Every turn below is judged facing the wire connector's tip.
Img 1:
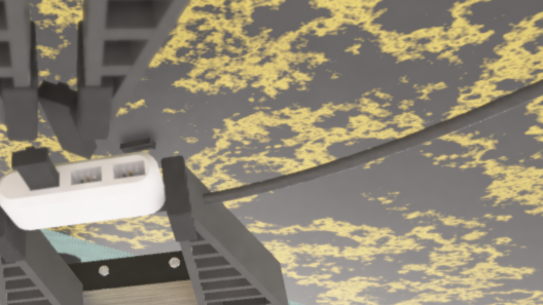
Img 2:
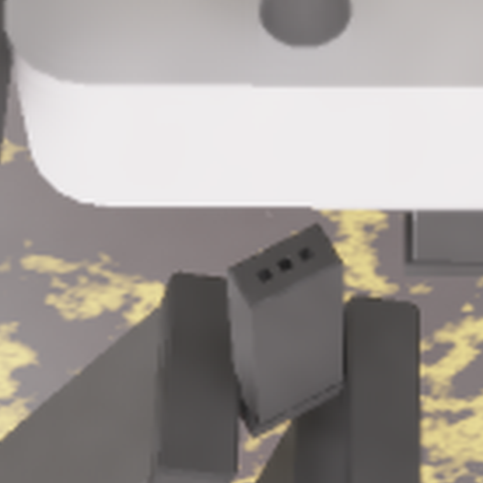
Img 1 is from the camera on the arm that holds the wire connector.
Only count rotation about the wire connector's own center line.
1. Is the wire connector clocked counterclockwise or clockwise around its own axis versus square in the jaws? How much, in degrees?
counterclockwise, 31 deg
